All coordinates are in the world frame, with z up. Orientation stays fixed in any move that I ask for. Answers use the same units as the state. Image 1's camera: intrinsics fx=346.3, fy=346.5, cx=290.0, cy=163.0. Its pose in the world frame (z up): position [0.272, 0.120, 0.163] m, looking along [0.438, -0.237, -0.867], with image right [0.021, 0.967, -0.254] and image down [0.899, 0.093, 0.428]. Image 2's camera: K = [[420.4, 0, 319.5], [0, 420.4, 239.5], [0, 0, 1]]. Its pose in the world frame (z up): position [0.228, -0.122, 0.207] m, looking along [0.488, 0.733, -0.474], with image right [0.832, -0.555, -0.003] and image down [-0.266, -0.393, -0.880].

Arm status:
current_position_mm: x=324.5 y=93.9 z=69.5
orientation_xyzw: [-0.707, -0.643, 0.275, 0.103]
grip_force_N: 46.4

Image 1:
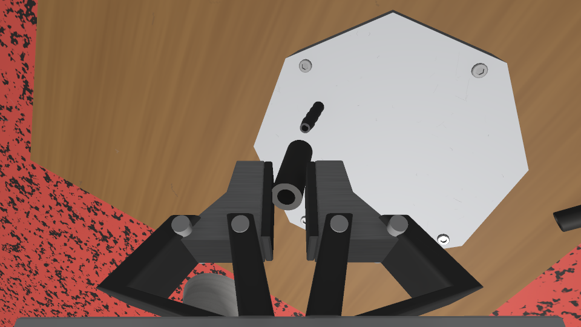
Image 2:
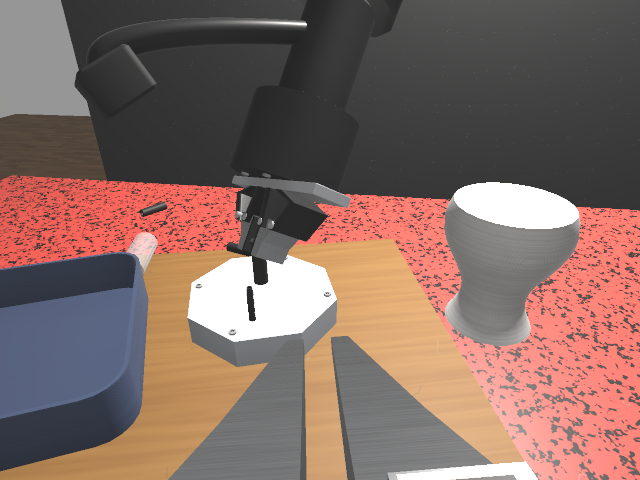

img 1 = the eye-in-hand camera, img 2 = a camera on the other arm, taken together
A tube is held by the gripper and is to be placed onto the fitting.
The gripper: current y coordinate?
93.9
